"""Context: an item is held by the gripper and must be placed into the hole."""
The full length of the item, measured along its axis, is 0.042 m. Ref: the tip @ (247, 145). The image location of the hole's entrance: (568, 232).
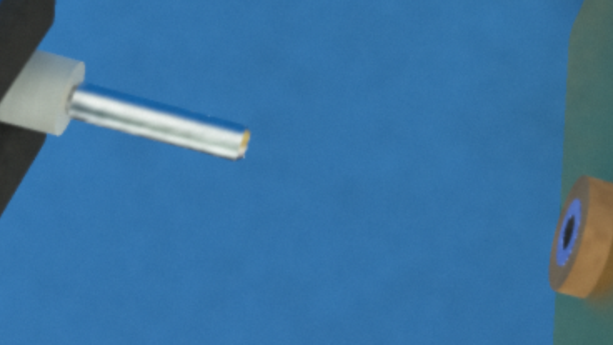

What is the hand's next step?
Move the item 0.9 mm away from the viewer. Then slide it straight in.
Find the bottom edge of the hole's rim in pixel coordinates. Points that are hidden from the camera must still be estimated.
(564, 250)
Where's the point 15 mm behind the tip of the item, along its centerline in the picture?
(100, 106)
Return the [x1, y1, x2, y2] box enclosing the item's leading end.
[243, 132, 251, 157]
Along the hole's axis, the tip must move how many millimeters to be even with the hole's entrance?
36.9 mm
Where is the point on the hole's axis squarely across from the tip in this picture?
(247, 146)
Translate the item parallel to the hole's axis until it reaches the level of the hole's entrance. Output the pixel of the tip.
(570, 231)
